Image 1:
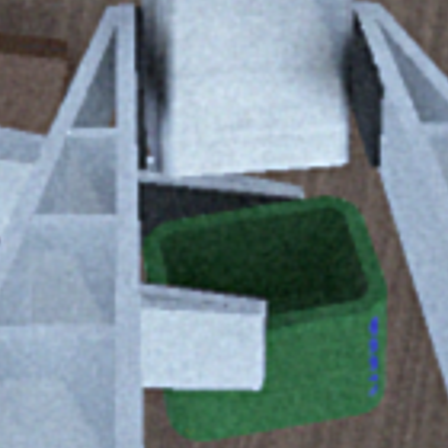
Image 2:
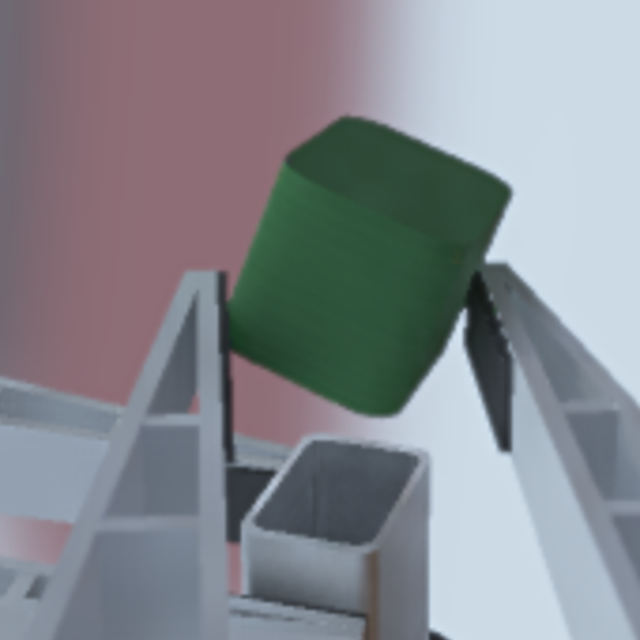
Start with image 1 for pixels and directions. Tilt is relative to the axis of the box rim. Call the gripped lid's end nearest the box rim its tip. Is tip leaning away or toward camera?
toward
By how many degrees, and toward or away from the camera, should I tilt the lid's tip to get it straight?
21 degrees, away from the camera.
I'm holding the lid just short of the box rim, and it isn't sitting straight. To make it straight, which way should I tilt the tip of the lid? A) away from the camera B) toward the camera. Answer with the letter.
A
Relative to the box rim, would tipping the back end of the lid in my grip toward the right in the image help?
No
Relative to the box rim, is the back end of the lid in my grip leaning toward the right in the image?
Yes
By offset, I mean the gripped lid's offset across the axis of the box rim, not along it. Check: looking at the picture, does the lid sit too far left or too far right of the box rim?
Too far right
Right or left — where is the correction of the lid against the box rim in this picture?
Left
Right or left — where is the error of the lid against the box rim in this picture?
Right
